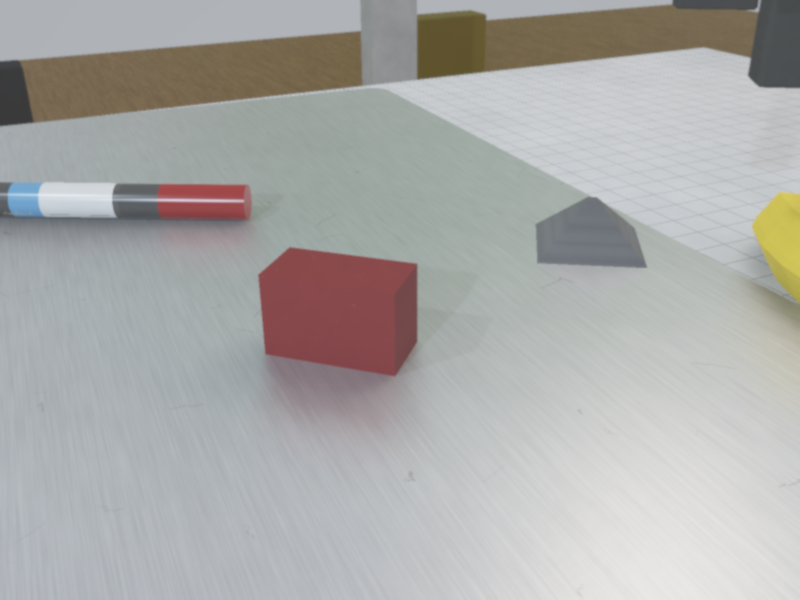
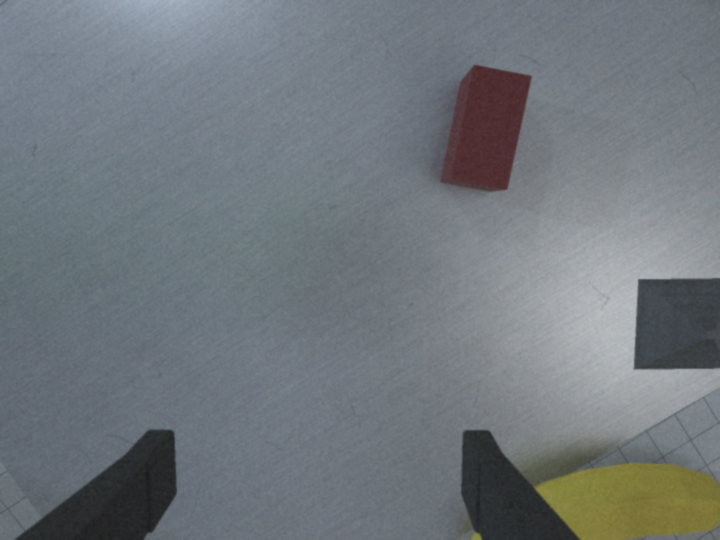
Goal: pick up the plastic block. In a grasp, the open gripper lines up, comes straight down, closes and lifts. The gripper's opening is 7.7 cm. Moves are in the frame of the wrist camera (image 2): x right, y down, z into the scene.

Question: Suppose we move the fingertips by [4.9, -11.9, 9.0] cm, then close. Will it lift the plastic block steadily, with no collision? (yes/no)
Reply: yes

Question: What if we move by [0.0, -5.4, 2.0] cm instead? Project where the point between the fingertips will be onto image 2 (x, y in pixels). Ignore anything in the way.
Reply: [324, 263]

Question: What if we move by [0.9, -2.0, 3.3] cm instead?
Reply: [354, 366]
